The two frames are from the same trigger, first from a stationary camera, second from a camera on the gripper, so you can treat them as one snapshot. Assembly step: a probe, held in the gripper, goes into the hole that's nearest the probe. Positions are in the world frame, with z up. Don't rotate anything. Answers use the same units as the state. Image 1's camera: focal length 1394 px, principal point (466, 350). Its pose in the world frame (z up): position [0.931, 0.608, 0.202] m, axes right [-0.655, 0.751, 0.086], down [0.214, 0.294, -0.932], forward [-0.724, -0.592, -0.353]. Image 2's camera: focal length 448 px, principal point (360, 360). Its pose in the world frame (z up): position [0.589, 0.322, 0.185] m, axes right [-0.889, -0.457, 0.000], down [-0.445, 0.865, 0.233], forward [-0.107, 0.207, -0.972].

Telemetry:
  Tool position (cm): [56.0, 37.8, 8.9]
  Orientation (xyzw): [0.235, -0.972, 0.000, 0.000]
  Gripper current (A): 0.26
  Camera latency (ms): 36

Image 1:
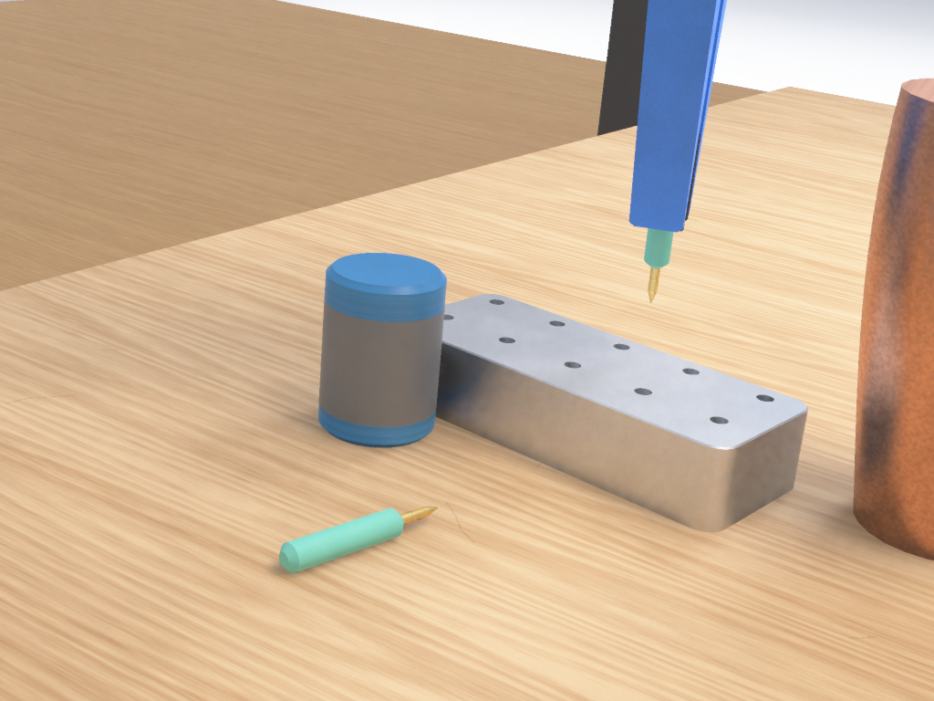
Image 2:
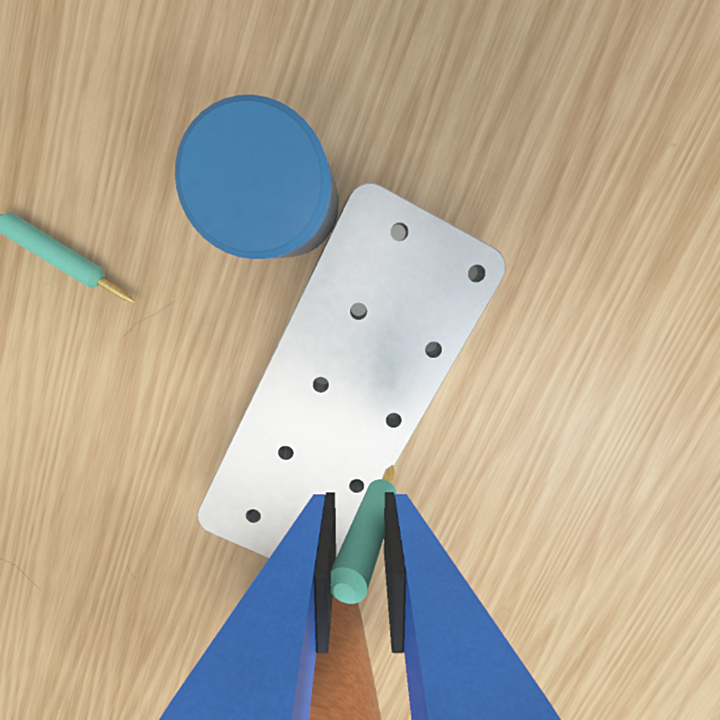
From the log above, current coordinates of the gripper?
[56.0, 37.8, 8.9]
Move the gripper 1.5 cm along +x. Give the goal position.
[57.5, 37.8, 8.9]
